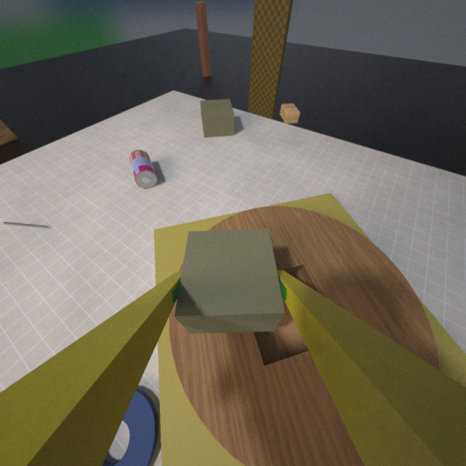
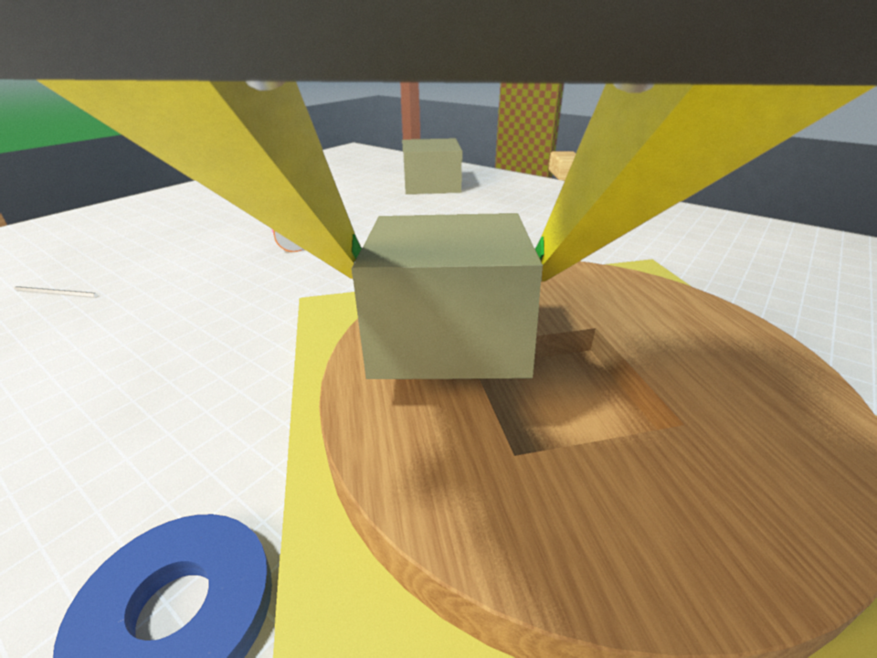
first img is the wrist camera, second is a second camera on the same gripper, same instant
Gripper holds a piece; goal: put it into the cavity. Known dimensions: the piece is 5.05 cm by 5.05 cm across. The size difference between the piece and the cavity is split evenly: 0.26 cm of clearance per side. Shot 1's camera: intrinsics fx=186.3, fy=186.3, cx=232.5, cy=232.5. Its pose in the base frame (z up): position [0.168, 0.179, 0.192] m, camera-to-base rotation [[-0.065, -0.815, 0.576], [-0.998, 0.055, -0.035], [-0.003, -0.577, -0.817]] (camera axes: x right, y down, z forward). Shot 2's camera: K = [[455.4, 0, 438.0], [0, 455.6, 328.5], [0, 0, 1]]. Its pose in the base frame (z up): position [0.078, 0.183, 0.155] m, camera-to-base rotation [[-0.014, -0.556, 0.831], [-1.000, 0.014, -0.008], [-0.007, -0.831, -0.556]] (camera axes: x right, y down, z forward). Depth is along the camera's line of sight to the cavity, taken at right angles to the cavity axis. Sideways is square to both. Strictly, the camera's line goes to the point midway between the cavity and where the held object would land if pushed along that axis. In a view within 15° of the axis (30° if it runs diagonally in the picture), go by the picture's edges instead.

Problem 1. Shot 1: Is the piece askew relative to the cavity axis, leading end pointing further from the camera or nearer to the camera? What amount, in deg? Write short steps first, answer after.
Leading end at (231, 292)
30 mm back along its center line: (229, 271)
If it were straight, that would be at (230, 274)
The difference has a component of 2.8 px further from the camera
At about 1.7 px/mm, that's 2.8 / 1.7 = 1.6 mm
Its tail end leans asin(1.6 / 30) = 3° that way, so its leading end points nearer to the camera
So: 3° nearer
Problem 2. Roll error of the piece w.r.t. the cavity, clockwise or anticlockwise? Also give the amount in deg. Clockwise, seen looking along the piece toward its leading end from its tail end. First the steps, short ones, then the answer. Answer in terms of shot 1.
Across its leading end, its midline runs from (194, 293) to (268, 290)
Matched to the cavity, that would run from (195, 302) to (265, 282)
So it's rolled about 14° clockwise
So: 14° clockwise
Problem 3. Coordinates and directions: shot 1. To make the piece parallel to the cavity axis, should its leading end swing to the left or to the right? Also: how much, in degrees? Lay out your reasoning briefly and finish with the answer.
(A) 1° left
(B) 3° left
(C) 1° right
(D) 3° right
Leading end at (231, 292)
30 mm back along its center line: (229, 271)
If it were straight, that would be at (230, 274)
The difference has a component of 2.9 px to the left
At about 1.75 px/mm, that's 2.9 / 1.75 = 1.7 mm
Its tail end leans asin(1.7 / 30) = 3° that way, so its leading end points to the right
So: B
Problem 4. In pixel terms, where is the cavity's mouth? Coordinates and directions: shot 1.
(286, 307)
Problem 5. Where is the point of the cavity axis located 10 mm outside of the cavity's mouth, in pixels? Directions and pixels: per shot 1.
(290, 304)
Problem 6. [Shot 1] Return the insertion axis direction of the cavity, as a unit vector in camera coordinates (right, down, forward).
[0.00, 0.58, 0.82]
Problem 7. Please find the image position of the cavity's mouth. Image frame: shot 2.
(562, 380)
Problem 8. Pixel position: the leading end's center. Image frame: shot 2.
(449, 336)
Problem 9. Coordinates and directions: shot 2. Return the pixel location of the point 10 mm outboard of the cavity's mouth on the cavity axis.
(566, 358)
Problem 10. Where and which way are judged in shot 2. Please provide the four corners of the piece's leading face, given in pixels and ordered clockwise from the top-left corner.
(386, 305), (513, 303), (532, 378), (365, 379)
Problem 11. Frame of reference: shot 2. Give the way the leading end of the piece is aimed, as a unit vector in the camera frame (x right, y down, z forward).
[0.03, 0.87, 0.49]
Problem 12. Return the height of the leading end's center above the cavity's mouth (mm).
12.4
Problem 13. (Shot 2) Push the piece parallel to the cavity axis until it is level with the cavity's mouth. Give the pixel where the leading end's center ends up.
(449, 364)
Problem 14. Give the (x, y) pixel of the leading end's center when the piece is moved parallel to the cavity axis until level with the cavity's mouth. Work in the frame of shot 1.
(231, 297)
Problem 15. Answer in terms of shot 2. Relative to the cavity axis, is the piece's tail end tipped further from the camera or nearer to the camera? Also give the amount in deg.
4° further
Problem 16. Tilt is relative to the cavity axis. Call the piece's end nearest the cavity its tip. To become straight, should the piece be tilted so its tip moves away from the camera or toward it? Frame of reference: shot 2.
It should be tilted so its tip moves away from the camera.
